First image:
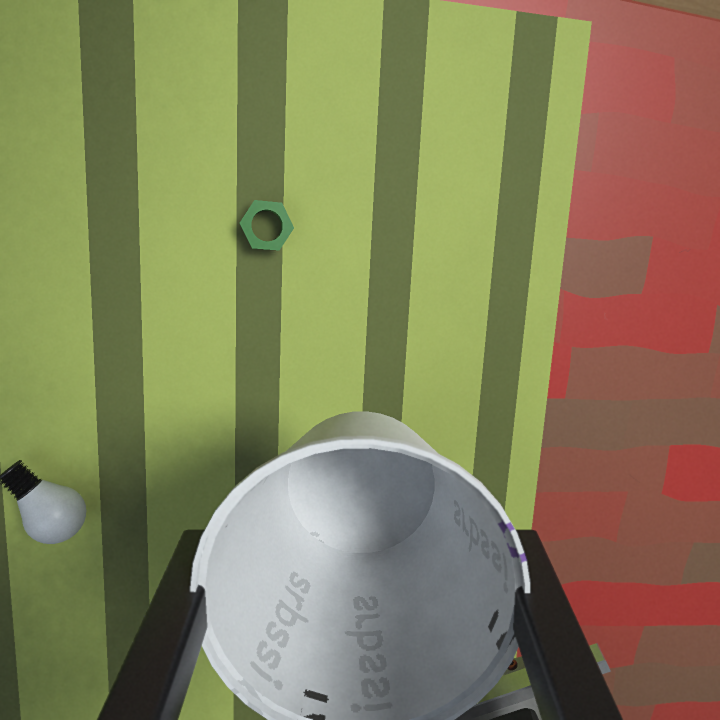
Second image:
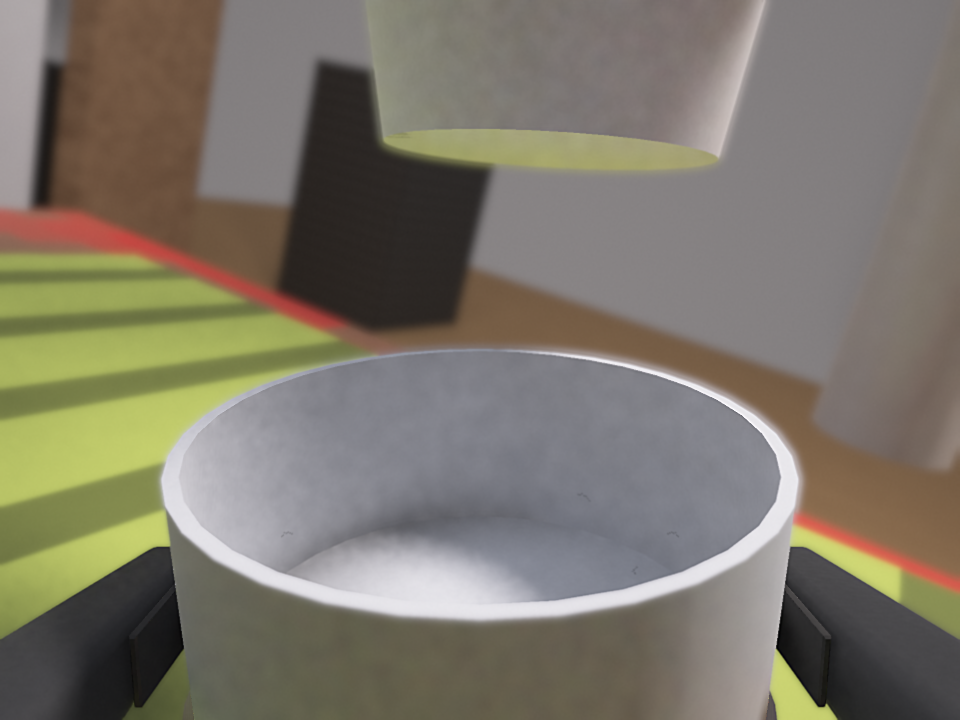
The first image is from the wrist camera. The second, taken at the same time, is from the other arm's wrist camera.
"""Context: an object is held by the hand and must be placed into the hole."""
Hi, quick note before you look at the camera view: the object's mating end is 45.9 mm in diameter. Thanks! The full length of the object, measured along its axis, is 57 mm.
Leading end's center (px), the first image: (361, 484)
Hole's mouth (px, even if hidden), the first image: (392, 556)
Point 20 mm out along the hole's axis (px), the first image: (396, 597)
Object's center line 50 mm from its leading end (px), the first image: (360, 580)
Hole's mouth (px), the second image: (480, 433)
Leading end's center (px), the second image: (548, 153)
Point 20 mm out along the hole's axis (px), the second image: (480, 212)
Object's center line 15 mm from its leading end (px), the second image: (556, 40)
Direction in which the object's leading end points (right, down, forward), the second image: [-0.07, 0.98, 0.16]
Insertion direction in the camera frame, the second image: [0.00, 0.95, 0.30]
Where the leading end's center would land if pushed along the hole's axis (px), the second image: (544, 311)
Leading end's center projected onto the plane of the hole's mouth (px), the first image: (361, 447)
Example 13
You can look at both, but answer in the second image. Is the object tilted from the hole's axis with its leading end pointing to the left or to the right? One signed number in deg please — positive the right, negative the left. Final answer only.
-3
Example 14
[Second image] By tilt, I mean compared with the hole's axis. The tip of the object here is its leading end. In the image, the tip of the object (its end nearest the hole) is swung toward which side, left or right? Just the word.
left
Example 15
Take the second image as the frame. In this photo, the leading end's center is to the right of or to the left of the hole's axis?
Right
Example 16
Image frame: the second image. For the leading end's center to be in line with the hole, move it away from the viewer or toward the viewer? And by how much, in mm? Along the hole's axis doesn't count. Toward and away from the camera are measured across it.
Toward, 46 mm
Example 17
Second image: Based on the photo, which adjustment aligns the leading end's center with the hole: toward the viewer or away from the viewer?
Toward
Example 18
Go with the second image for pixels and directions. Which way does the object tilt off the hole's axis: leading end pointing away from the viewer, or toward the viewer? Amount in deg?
Toward, 9°
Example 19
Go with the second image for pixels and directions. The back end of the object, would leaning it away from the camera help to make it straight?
No
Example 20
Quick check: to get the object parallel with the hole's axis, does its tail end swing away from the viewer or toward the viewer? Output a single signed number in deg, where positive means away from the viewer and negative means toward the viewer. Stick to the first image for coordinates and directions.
+9
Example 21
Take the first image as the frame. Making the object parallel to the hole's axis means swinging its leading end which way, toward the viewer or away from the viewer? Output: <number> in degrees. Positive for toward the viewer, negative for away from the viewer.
+9
